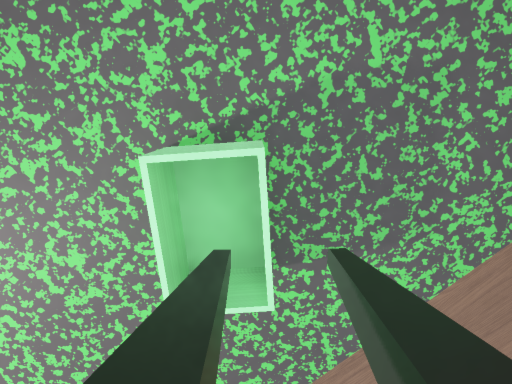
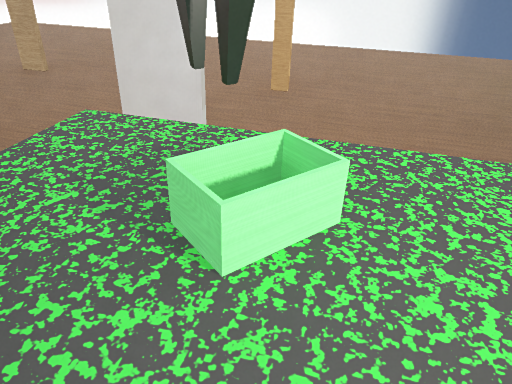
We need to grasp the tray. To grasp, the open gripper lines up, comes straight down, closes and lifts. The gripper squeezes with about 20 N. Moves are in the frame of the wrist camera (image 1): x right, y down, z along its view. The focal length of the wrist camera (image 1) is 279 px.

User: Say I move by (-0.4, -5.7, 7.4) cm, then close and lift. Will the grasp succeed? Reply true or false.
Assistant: false

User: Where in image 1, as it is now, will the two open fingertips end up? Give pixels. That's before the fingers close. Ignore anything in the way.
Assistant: (234, 147) and (293, 147)

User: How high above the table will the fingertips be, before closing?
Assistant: 1.7 cm

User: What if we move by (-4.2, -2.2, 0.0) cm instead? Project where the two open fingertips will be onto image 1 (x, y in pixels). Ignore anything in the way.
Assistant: (130, 202) and (227, 201)

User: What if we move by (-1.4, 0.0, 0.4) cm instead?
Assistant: (198, 254) and (291, 253)

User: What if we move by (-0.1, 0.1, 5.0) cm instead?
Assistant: (236, 238) and (304, 237)

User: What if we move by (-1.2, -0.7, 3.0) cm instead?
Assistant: (212, 228) and (289, 228)

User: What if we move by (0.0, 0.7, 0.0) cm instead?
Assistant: (230, 272) and (327, 271)

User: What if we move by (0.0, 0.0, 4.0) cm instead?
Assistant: (237, 239) and (309, 239)

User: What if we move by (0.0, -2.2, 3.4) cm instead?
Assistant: (236, 200) and (311, 200)
